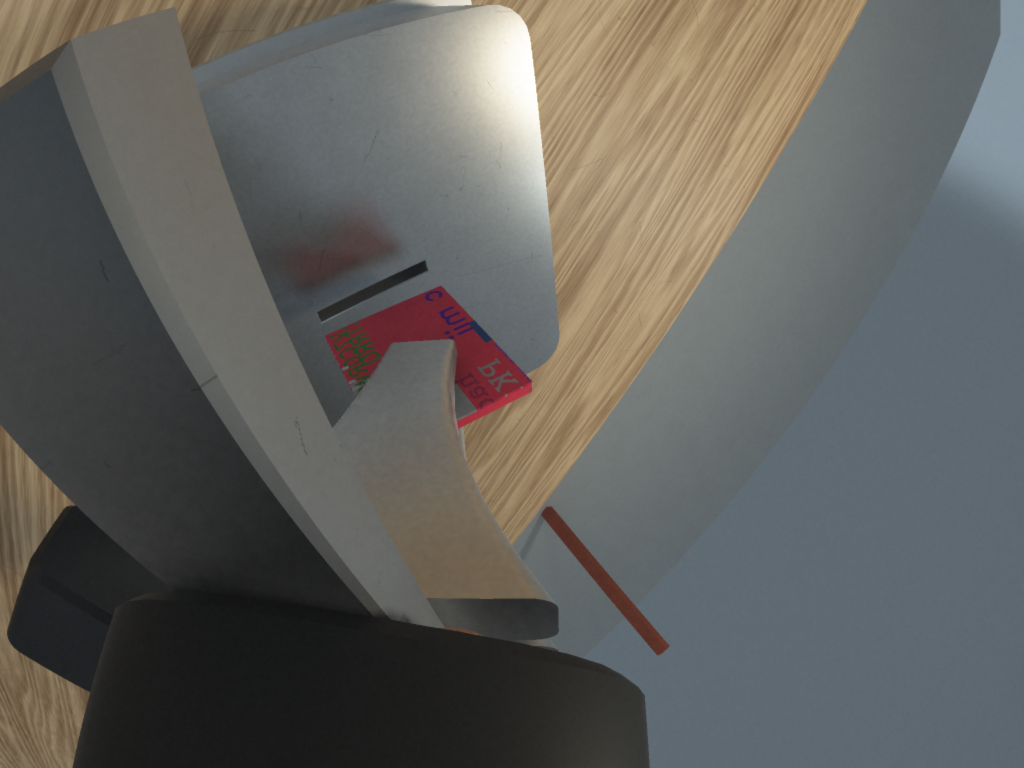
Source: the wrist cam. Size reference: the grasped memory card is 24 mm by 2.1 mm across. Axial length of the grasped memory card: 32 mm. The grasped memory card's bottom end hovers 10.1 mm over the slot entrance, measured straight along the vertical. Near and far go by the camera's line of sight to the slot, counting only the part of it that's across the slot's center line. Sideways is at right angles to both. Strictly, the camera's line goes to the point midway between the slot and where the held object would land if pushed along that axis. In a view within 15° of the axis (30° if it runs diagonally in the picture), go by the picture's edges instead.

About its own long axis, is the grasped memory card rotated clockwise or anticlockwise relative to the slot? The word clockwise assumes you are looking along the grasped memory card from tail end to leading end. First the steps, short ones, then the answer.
Across its leading end, its midline runs from (326, 339) to (441, 289)
Matched to the slot, that would run from (327, 342) to (440, 286)
So it's rolled about 3° clockwise
Answer: clockwise
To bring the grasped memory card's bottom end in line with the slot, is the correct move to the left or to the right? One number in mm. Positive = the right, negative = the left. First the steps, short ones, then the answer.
Leading end at (384, 313), slot at (373, 291)
Gap along the axis ≈ 10.1 mm
Pushed straight in, it lands at (367, 289)
Its miss has a component of 4.0 px to the left
Scale that way ≈ 4.93 px/mm
Offset = 4.0 / 4.93 = 0.8 mm
Answer: 0.8
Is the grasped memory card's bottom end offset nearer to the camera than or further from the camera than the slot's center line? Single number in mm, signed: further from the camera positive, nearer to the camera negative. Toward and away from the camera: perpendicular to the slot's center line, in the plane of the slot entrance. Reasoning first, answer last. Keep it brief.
Leading end at (384, 313), slot at (373, 291)
Gap along the axis ≈ 10.1 mm
Pushed straight in, it lands at (367, 289)
Its miss has a component of 4.6 px nearer to the camera
Scale that way ≈ 4.06 px/mm
Offset = 4.6 / 4.06 = 1.1 mm
Answer: -1.1
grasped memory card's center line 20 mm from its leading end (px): (428, 374)
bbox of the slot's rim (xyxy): [317, 261, 427, 322]
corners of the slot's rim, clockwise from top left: (317, 312), (424, 261), (427, 271), (321, 322)
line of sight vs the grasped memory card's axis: 37 degrees
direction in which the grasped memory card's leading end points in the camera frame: [-0.53, -0.58, 0.62]
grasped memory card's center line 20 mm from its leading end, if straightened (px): (429, 373)
